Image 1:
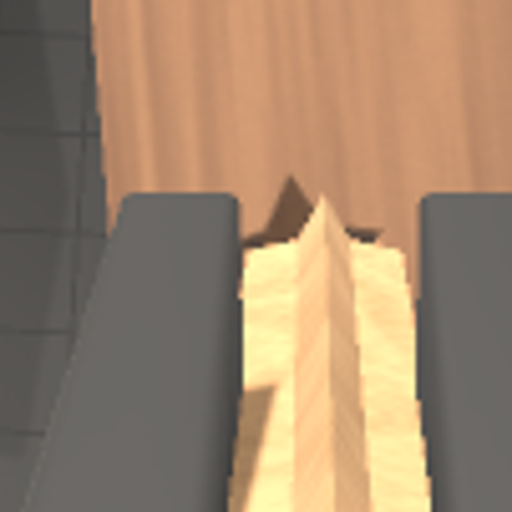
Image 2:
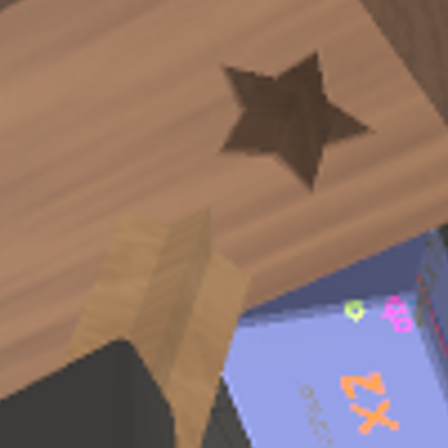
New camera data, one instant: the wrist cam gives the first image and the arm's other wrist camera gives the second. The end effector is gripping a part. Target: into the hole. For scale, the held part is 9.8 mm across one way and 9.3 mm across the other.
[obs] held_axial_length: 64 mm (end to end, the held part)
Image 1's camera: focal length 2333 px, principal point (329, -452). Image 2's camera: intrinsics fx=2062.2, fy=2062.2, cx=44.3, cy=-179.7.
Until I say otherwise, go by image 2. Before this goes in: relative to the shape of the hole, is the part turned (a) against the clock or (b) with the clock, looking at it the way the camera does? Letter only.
b
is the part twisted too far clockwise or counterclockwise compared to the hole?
clockwise
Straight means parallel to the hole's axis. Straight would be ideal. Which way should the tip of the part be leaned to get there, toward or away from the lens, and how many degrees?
Toward the lens, 3.5°
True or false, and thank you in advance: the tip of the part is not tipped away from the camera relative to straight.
False
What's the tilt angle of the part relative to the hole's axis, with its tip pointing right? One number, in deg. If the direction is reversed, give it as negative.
-2.4
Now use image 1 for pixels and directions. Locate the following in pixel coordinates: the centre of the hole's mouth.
(298, 271)
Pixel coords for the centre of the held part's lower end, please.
(323, 276)
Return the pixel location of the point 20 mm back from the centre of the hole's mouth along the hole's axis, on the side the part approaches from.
(294, 321)
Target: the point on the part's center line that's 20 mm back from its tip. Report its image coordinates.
(326, 363)
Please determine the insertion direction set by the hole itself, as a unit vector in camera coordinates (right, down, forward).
[0.00, 0.15, 0.99]
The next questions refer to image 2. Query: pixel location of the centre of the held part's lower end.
(178, 261)
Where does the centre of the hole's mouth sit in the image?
(289, 119)
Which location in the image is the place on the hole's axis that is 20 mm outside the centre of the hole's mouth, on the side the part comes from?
(230, 262)
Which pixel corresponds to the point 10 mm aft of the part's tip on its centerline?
(149, 342)
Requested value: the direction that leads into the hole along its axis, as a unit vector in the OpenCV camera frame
[0.31, -0.37, 0.88]
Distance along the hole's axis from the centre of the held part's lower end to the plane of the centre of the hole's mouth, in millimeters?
21.1 mm
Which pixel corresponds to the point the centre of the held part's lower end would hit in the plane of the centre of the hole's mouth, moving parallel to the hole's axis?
(246, 111)
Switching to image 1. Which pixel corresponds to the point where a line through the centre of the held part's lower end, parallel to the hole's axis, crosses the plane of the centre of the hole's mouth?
(324, 229)
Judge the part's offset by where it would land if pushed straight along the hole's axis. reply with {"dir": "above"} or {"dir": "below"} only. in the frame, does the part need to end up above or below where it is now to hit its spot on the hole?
{"dir": "below"}
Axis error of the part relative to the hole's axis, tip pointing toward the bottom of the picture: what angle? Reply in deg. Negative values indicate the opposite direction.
-4.2
